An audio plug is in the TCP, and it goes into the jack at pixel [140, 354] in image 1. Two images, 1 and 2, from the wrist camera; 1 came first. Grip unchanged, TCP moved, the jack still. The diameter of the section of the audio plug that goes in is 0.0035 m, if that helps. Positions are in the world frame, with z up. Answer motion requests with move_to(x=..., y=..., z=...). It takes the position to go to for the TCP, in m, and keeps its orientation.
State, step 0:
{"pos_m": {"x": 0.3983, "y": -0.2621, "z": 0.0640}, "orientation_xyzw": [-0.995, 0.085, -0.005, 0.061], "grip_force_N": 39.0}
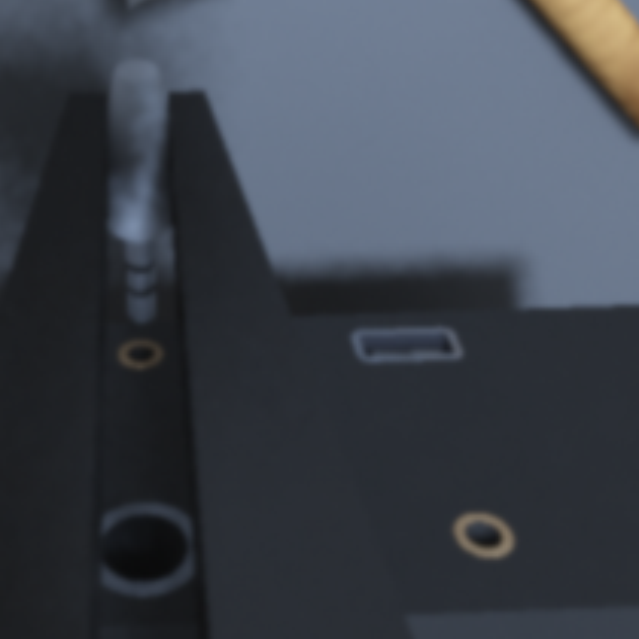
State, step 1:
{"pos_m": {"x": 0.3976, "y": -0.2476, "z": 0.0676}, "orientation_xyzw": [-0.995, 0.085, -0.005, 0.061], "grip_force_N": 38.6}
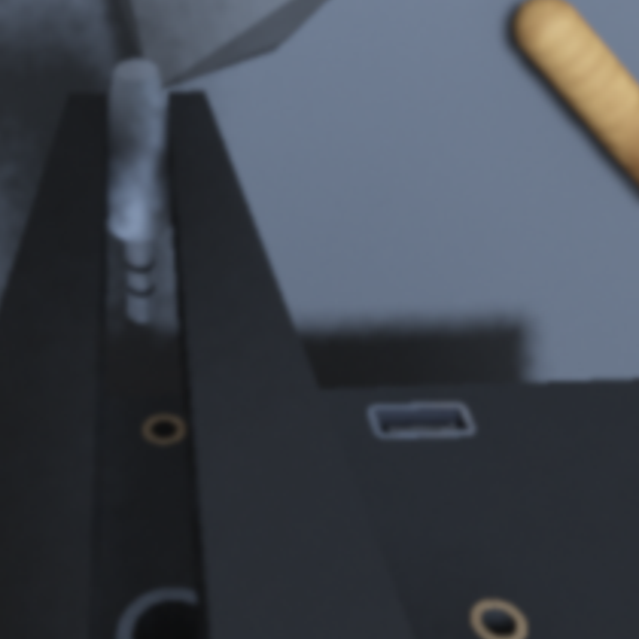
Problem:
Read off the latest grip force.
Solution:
38.6 N
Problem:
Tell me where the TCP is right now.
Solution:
{"x": 0.3976, "y": -0.2476, "z": 0.0676}
